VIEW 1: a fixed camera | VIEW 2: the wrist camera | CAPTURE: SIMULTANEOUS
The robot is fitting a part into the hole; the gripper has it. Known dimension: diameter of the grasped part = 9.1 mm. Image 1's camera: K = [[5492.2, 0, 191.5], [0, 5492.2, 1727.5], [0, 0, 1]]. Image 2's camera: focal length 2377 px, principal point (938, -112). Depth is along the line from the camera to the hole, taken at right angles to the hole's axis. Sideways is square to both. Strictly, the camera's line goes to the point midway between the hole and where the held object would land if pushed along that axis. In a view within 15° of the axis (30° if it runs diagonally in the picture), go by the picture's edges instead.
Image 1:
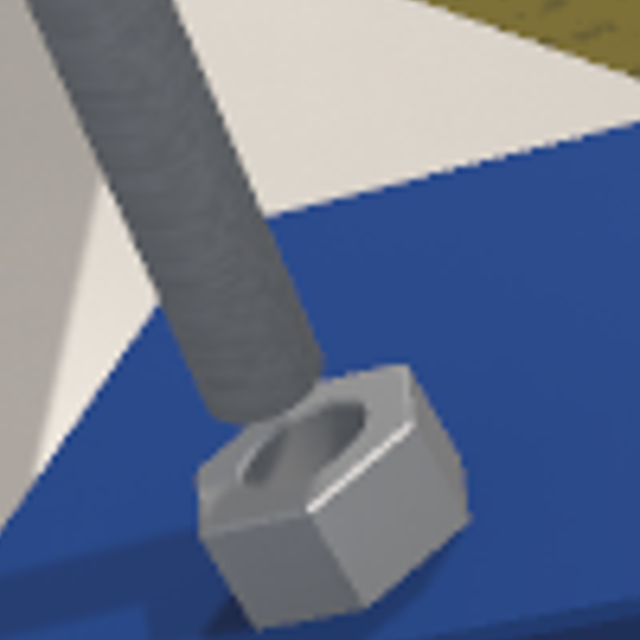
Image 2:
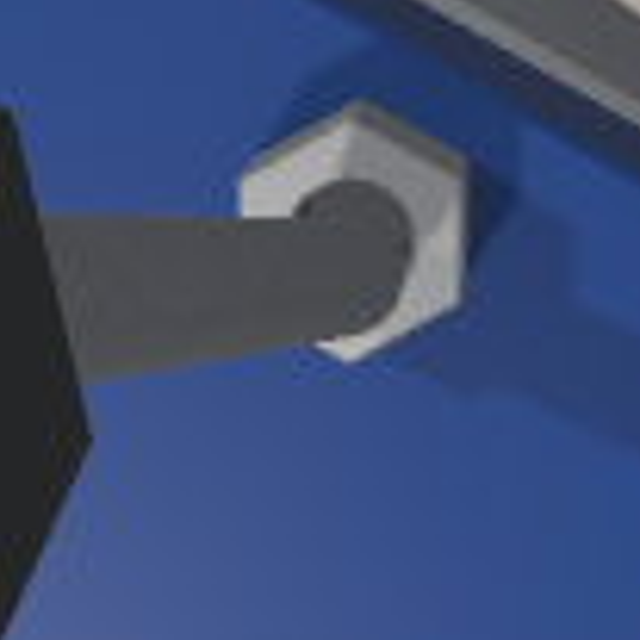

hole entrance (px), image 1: (301, 446)
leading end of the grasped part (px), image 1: (263, 379)
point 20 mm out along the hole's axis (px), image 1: (166, 218)
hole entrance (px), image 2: (350, 243)
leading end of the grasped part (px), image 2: (345, 278)
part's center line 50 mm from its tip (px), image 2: (130, 294)
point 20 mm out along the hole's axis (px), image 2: (322, 313)
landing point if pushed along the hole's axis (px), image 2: (352, 260)
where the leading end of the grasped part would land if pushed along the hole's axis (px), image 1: (298, 438)
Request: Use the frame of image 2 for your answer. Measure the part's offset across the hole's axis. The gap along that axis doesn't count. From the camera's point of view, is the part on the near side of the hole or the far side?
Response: The far side.
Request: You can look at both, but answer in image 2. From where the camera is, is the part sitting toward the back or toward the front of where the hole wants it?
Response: back
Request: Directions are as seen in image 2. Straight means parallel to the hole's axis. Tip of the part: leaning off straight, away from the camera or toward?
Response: Away
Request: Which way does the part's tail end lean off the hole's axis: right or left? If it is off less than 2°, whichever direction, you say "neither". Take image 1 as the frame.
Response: right
